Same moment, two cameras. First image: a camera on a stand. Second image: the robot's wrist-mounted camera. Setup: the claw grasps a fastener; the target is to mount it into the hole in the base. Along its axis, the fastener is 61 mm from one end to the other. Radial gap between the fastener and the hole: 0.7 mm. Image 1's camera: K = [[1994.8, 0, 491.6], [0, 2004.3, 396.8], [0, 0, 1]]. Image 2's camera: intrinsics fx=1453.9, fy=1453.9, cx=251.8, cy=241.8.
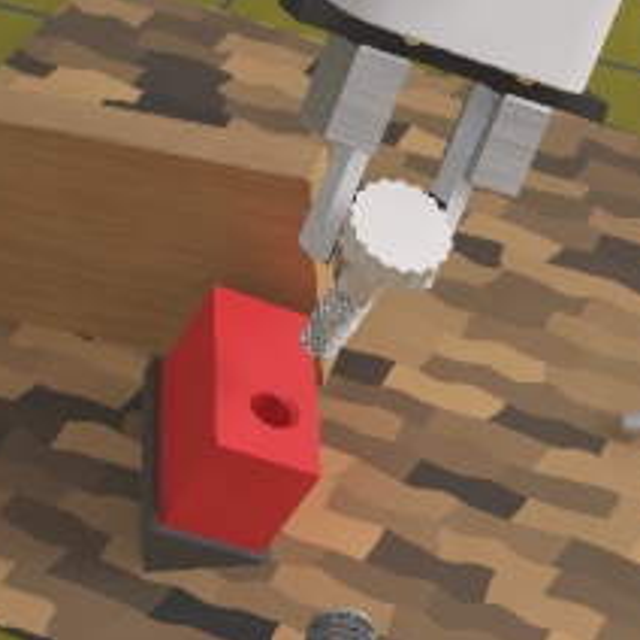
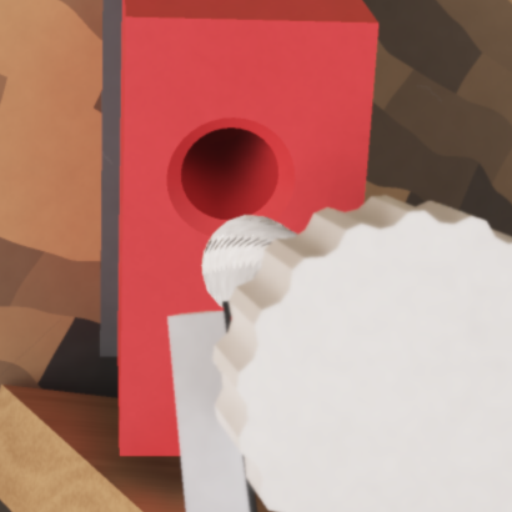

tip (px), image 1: (319, 341)
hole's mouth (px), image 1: (273, 405)
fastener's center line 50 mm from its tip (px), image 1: (386, 247)
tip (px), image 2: (249, 263)
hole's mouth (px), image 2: (231, 179)
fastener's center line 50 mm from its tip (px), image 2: (378, 364)
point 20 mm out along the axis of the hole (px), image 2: (243, 234)
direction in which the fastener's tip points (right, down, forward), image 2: [-0.22, -0.15, 0.96]
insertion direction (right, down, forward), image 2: [-0.09, -0.38, 0.92]
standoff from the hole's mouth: 28.9 mm
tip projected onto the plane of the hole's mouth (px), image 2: (230, 179)
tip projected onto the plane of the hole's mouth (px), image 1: (273, 405)
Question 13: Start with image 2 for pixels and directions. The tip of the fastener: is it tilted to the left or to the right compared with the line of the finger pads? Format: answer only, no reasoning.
left
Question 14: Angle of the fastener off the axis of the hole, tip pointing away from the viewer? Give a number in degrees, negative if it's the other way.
11.3
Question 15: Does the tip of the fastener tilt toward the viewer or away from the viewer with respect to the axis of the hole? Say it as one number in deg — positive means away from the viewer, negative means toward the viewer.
11.3
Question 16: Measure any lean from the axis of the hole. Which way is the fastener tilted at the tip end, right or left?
Left
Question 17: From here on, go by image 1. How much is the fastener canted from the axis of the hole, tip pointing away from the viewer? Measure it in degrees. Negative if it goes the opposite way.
15.0
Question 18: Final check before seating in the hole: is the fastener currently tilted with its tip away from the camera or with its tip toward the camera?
It is tilted with its tip 15.0° away from the camera.
